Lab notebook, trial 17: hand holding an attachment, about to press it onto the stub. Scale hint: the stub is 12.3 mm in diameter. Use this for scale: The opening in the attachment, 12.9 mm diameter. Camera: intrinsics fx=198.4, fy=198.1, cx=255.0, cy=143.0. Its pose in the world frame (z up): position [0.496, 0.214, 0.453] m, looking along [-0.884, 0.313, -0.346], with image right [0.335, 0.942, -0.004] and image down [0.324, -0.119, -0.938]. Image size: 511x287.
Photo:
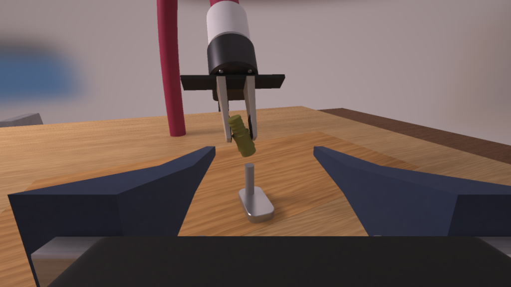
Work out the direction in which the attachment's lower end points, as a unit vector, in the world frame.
[0.00, 0.36, -0.93]

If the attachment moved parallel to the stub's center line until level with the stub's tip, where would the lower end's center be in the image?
(249, 166)

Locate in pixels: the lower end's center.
(248, 152)

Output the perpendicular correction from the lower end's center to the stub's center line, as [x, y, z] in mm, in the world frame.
[-4.3, 1.6, 0.0]

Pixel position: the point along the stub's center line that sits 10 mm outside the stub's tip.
(249, 157)

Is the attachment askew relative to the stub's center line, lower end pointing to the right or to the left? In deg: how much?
Right, 20°

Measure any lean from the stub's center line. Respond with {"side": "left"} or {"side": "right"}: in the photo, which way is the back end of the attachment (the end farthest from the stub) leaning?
{"side": "left"}

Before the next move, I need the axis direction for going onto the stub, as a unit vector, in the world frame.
[0.00, 0.00, -1.00]

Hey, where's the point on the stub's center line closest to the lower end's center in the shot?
(249, 151)

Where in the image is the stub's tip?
(249, 165)

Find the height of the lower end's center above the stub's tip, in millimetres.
19.1 mm

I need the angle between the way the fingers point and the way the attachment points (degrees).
44°

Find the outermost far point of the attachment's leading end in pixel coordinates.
(248, 149)

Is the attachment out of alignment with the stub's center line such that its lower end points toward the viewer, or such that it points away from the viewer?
Away

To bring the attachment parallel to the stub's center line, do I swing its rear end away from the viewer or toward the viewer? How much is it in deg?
Away, 6°

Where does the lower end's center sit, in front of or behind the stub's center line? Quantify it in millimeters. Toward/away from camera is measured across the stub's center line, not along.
Unclear from this view: probably between 14.0 mm in front and 2.0 mm in front. I'd look again from closer, or from another side.

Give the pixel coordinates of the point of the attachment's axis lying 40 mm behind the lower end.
(236, 124)

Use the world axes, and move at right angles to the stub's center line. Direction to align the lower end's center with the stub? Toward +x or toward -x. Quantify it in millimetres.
Unclear from this view: somewhere between 12.0 mm -x and 1.0 mm -x. I'd look again from closer, or from another side.
